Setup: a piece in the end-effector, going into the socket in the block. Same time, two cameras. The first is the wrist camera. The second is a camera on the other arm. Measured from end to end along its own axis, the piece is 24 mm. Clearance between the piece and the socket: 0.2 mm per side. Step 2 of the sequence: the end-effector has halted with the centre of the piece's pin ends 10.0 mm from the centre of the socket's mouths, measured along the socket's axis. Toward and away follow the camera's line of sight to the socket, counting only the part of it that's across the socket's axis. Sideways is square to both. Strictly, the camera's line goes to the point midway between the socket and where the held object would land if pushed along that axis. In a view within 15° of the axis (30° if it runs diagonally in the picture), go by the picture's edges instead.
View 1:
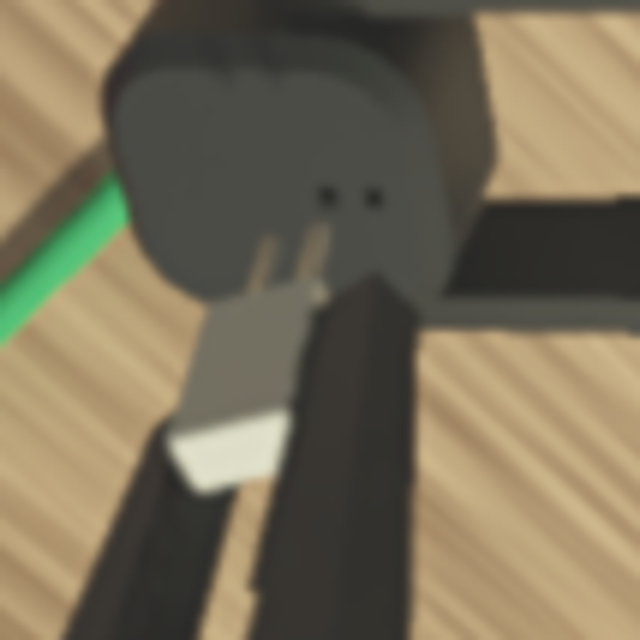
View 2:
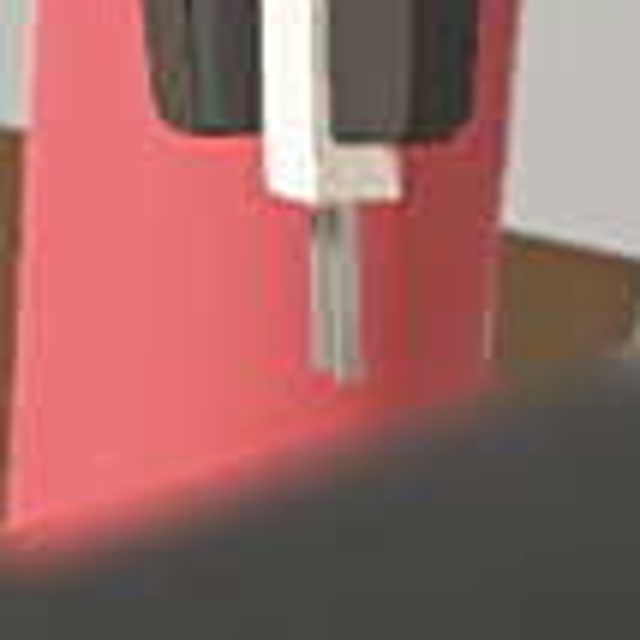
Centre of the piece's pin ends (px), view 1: [297, 235]
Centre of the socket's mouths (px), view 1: [349, 197]
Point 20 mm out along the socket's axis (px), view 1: [263, 361]
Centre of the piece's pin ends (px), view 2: [337, 373]
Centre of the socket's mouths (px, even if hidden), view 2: [278, 567]
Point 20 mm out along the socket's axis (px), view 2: [264, 184]
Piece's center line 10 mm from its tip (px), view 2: [331, 183]
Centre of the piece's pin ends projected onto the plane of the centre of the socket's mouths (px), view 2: [344, 564]
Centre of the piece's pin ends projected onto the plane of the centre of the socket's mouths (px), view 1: [338, 158]
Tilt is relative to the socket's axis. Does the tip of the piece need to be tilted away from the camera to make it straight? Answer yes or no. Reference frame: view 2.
no
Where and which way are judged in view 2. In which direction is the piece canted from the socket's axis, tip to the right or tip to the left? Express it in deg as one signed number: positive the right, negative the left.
-0.2
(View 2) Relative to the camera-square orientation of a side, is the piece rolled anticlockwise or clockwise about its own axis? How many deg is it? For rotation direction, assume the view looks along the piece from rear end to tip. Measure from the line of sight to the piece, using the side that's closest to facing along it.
Can't tell exactly from this view: somewhere between 1.0° clockwise and 31.0° anticlockwise. A closer look or another angle would help.
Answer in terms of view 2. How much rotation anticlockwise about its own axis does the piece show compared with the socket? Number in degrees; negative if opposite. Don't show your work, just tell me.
12.8
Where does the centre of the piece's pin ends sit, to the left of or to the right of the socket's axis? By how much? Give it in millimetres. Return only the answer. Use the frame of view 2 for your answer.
Right, 3 mm
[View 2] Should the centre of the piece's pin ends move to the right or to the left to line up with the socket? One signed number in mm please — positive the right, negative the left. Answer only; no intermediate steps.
-3
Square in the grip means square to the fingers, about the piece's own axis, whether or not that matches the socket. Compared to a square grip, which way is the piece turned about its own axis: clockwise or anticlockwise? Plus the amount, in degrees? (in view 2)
Clockwise, 21.3°
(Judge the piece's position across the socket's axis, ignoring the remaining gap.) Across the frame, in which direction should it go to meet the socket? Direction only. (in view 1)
right
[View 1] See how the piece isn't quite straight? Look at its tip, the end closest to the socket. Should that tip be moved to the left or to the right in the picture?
Right
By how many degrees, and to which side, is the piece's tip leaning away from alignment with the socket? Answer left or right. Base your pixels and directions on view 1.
7.9 degrees, left
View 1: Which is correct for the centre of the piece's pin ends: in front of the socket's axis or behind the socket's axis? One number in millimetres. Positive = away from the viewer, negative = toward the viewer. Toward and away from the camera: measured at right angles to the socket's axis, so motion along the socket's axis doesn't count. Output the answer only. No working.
-3
